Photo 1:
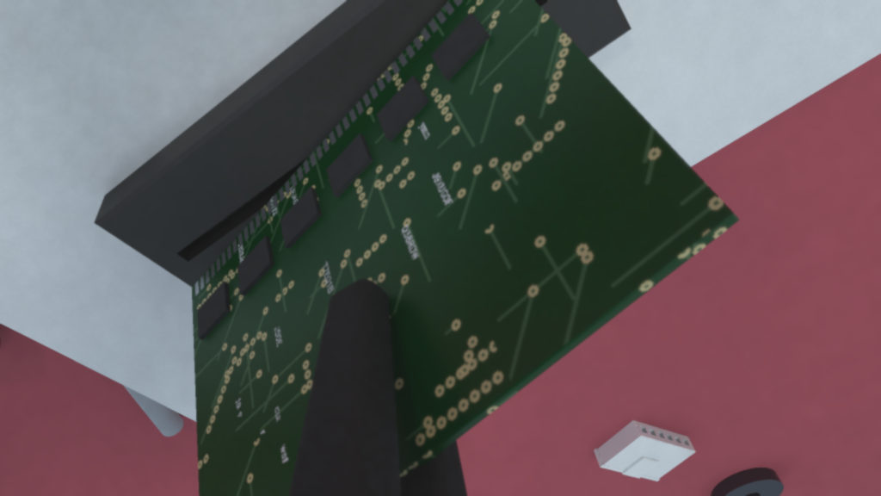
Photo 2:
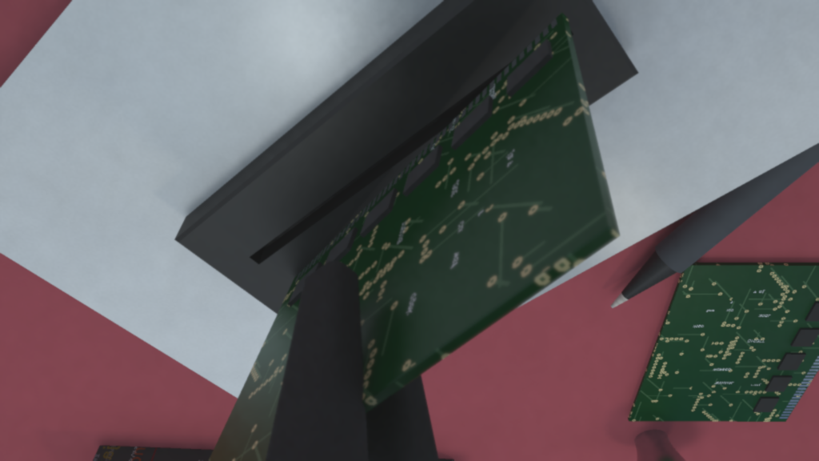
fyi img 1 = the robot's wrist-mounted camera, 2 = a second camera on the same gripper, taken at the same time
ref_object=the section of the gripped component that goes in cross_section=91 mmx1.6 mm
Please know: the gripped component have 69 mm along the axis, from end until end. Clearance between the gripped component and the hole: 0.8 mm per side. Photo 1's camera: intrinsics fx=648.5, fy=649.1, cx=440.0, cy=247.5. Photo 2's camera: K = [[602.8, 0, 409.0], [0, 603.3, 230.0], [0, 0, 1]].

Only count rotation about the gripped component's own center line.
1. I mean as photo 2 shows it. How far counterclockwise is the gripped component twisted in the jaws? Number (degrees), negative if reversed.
10.8
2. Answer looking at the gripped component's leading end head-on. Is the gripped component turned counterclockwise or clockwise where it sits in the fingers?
clockwise
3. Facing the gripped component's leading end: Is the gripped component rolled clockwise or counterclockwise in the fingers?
clockwise
